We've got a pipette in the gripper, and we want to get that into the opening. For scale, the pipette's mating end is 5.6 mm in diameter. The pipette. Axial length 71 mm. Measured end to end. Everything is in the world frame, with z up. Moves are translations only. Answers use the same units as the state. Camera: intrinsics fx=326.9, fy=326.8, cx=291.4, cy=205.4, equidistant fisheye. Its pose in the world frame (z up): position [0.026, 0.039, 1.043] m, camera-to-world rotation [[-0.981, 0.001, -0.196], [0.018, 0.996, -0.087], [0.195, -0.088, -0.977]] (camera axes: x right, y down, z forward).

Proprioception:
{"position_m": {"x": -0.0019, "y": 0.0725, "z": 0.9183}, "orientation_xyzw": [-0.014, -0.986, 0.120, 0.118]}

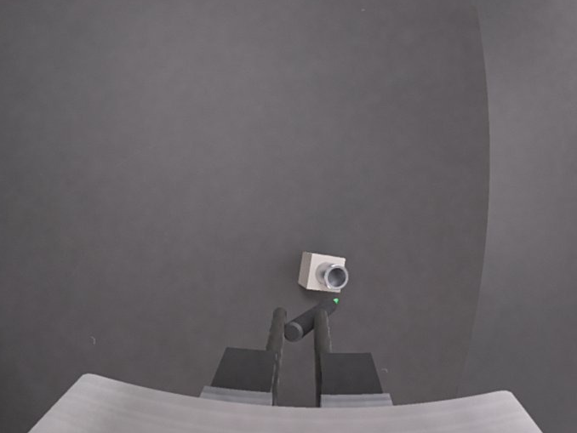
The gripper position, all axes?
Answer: {"x": -0.0019, "y": 0.0725, "z": 0.9183}
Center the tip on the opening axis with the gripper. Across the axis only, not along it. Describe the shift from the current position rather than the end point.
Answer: {"x": -0.0005, "y": -0.0127, "z": 0.0000}
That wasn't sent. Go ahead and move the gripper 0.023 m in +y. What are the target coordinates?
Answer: {"x": -0.0019, "y": 0.0955, "z": 0.9183}
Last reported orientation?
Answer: [-0.014, -0.986, 0.120, 0.118]
